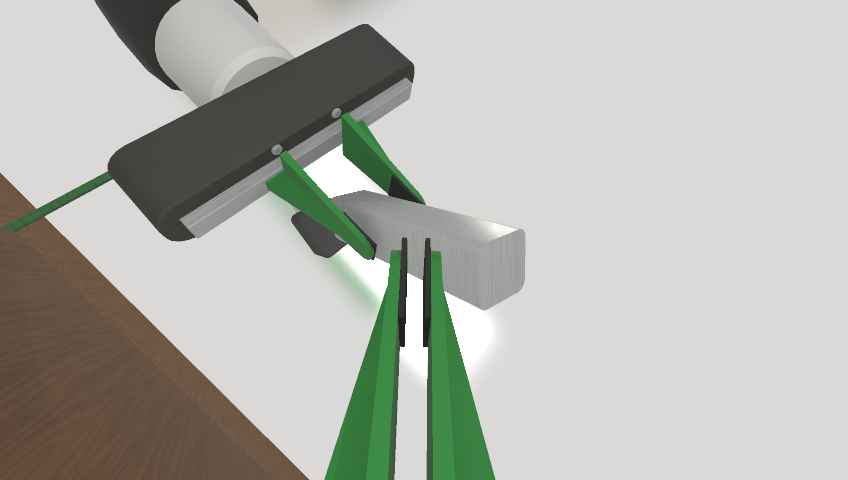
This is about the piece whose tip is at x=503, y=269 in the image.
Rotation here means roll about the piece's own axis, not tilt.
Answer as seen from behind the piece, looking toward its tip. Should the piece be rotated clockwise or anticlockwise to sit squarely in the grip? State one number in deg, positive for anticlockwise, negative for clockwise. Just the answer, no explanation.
-22
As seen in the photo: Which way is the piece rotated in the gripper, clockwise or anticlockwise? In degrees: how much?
22° clockwise
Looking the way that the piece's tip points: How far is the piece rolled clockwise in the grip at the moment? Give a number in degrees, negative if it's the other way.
-22
